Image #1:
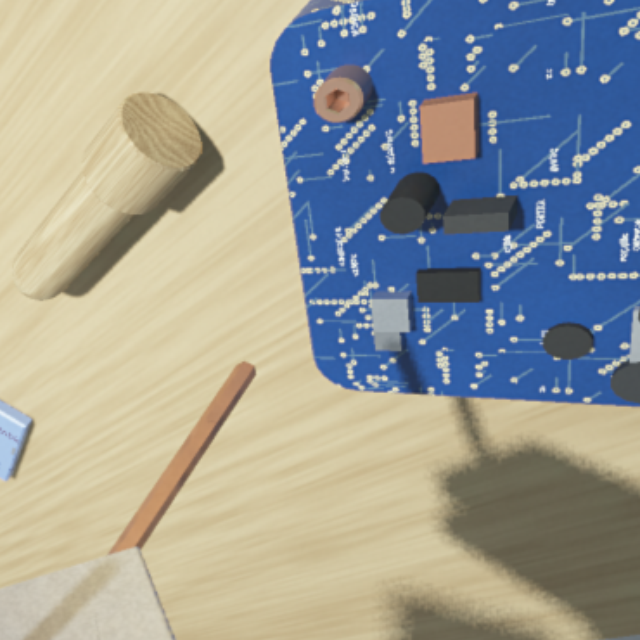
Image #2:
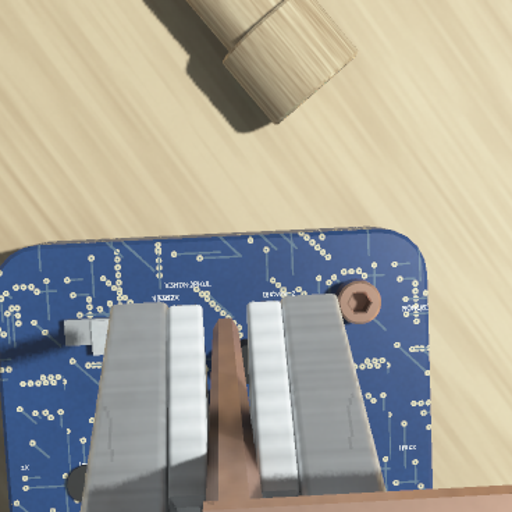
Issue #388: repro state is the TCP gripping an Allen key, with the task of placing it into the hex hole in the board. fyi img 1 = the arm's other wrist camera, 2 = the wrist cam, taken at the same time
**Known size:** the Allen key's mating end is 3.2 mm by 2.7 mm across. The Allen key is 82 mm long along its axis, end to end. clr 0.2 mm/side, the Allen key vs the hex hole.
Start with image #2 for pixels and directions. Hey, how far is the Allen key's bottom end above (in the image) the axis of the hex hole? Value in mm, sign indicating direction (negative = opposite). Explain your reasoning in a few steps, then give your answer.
Tip at x=225, y=328, hex hole at x=359, y=302
Gap along the axis ≈ 39.3 mm
Pushed straight in, it lands at x=224, y=298
Its miss has a component of 5.3 px up in the image
Scale that way ≈ 6.15 px/mm
Offset = 5.3 / 6.15 = 0.9 mm
Answer: 0.9

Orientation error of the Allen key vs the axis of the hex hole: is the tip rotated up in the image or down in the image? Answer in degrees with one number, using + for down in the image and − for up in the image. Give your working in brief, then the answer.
Tip at x=225, y=328
50 mm back along its center line: x=229, y=409
If it were straight, that would be at x=229, y=409
The difference has a component of 0.0 px up in the image
At about 12.5 px/mm, that's 0.0 / 12.5 = 0.0 mm
Its rear end leans asin(0.0 / 50) = 0° that way
Answer: 0

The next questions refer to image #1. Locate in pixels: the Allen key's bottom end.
x=246, y=368

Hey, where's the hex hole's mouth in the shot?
x=337, y=101

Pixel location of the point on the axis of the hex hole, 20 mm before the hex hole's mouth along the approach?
x=288, y=165

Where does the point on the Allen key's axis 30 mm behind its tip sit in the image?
x=157, y=502

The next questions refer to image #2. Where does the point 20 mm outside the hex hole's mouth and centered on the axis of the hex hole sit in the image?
x=377, y=317

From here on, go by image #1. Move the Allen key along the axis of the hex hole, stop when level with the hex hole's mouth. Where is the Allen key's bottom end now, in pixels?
x=339, y=230
